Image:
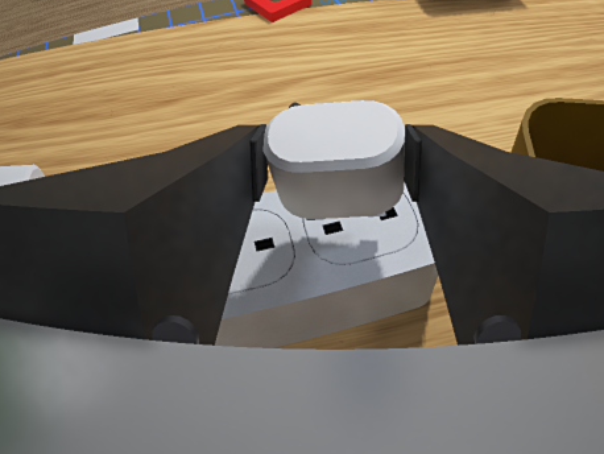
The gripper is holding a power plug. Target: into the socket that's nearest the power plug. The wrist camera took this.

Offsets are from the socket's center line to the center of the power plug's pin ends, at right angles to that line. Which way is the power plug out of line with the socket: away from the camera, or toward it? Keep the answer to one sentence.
It is out of line toward the camera.

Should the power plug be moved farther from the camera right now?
Yes

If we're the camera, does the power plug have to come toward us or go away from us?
away from us

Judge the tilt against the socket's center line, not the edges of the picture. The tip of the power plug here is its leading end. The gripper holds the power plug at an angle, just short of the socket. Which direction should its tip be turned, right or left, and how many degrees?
Left, 6 degrees

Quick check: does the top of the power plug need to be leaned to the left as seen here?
No.

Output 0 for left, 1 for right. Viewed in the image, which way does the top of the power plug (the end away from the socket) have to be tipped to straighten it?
1

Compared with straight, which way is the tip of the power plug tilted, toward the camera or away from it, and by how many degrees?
Away from the camera, 4°

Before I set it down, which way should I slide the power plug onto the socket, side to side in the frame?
Right

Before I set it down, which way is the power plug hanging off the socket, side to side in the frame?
Left

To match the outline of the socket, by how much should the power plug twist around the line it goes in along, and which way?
Anticlockwise, 17°.

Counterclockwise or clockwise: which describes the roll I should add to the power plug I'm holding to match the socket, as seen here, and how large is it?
Counterclockwise, 17°.
